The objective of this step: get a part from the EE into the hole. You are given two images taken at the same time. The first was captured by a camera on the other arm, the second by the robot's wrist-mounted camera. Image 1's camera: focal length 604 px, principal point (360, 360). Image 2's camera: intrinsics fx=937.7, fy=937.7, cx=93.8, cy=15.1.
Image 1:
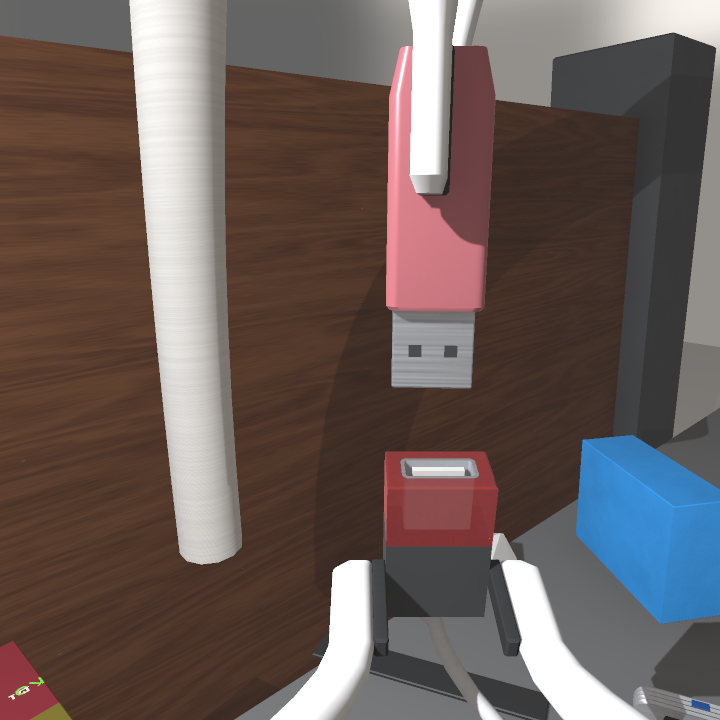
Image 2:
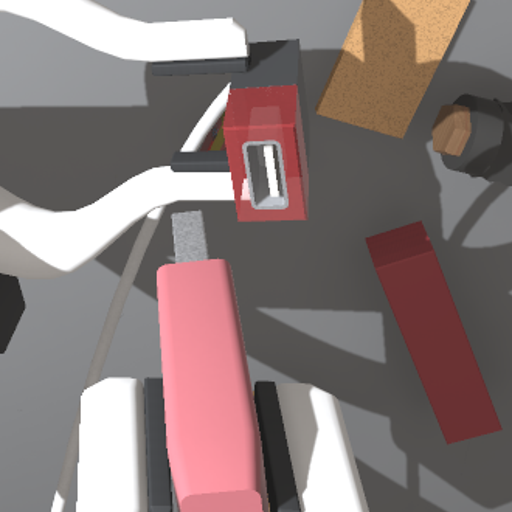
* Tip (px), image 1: (430, 384)
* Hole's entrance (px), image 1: (439, 468)
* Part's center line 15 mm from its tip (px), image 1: (433, 286)
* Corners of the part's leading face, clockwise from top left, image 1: (391, 380), (467, 381), (471, 389), (391, 387)
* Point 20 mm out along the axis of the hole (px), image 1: (445, 369)
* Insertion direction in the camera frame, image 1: [0.00, 0.91, 0.41]
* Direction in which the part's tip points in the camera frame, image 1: [-0.01, 0.97, 0.22]
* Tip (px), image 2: (191, 243)
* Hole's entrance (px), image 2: (265, 175)
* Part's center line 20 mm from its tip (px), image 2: (202, 342)
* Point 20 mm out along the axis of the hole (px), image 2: (258, 253)
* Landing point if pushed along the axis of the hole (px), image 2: (206, 160)
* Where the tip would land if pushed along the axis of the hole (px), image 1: (424, 500)
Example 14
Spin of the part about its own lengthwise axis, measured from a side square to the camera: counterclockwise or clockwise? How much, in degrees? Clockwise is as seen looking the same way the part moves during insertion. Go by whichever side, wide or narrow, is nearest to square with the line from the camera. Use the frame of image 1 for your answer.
Counterclockwise, 4.5 deg
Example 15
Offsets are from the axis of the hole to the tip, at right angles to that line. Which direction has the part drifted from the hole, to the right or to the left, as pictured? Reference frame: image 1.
It has drifted to the left.
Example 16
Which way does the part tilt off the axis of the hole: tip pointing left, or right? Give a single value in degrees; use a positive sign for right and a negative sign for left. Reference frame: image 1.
1.2
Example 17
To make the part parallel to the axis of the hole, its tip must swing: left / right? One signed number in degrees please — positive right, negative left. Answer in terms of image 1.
-1.2
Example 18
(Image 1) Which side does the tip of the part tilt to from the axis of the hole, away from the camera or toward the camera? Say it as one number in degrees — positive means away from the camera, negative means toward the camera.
-11.2
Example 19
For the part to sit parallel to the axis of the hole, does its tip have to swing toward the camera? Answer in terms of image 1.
No
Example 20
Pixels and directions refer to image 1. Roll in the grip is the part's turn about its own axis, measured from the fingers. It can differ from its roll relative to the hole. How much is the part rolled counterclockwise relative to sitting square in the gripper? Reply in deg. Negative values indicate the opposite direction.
10.2
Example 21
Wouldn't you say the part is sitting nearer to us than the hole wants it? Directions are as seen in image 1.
Yes
